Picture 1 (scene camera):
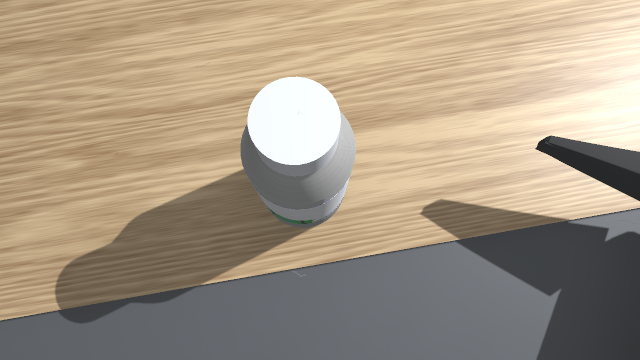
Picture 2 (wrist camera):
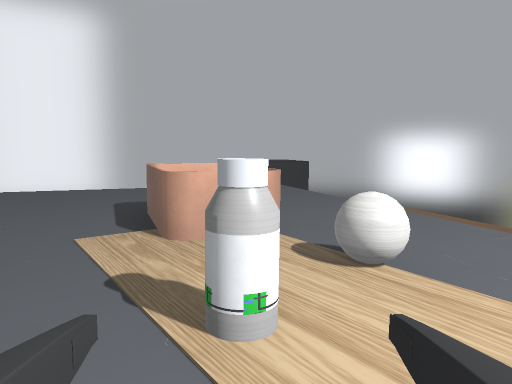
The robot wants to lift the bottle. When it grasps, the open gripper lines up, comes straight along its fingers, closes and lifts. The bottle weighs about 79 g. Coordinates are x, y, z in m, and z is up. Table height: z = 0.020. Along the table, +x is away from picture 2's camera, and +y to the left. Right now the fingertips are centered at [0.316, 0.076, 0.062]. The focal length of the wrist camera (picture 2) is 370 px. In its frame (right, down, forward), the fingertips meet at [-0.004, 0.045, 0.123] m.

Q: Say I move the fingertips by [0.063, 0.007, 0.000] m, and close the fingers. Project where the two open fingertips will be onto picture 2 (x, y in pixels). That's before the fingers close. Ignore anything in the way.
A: [138, 264] and [331, 265]

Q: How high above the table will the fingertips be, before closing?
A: 0.042 m

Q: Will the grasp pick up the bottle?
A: No

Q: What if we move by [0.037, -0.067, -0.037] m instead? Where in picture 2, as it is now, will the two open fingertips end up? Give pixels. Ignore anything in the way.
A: [289, 366] and [504, 365]

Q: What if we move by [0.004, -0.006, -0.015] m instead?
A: [121, 363] and [400, 361]

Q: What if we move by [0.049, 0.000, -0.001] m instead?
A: [142, 277] and [351, 277]
